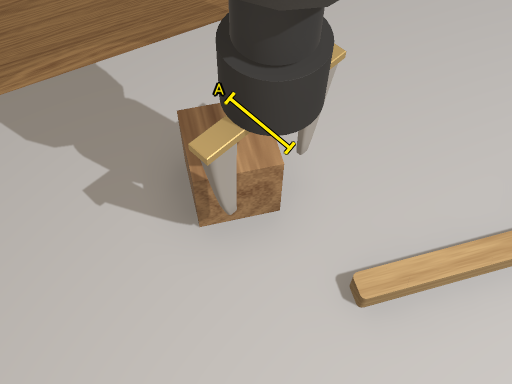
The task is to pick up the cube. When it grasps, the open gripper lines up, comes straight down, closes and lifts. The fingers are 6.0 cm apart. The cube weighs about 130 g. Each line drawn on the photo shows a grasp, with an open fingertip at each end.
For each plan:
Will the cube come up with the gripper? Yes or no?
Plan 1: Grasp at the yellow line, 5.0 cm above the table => No
